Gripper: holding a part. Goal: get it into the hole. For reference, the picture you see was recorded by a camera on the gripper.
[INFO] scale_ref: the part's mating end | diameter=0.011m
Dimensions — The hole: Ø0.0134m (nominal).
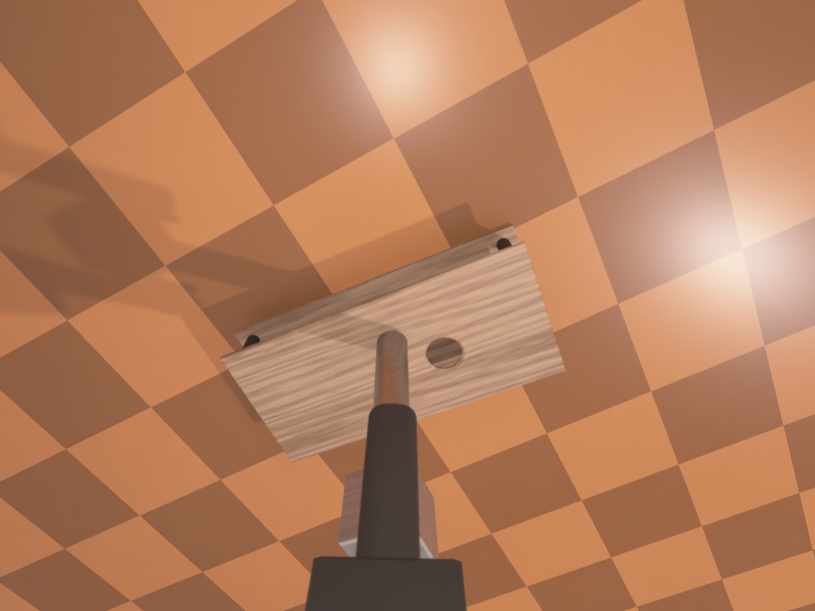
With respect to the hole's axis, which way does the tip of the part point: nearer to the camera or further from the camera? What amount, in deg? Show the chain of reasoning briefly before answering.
If it were straight, the part would be seen about 31° from end-on
It's seen about 35° from end-on
Its tail end leans 35 - 31 = 4° further from the camera, so its tip points nearer to the camera
Final answer: nearer, 4 degrees

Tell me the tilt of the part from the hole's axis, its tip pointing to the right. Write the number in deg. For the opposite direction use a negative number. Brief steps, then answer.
Tip at (392, 343)
30 mm back along its center line: (391, 400)
If it were straight, that would be at (391, 394)
The difference has a component of 0.8 px to the left
At about 3.3 px/mm, that's 0.8 / 3.3 = 0.2 mm
Its tail end leans asin(0.2 / 30) = 0° that way
Final answer: 0

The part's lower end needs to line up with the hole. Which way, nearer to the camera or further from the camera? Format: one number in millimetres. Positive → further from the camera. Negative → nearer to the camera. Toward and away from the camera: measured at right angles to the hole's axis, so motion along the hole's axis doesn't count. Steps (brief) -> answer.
Tip at (392, 343), hole at (444, 354)
Gap along the axis ≈ 1.9 mm
Pushed straight in, it lands at (392, 340)
Its miss has a component of 18.1 px nearer to the camera
Scale that way ≈ 2.36 px/mm
Offset = 18.1 / 2.36 = 7.7 mm
Final answer: 7.7

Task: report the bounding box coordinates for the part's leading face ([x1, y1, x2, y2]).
[376, 330, 407, 355]

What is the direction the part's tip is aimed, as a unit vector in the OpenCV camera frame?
[-0.02, -0.51, 0.86]

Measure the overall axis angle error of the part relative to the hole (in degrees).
4 degrees
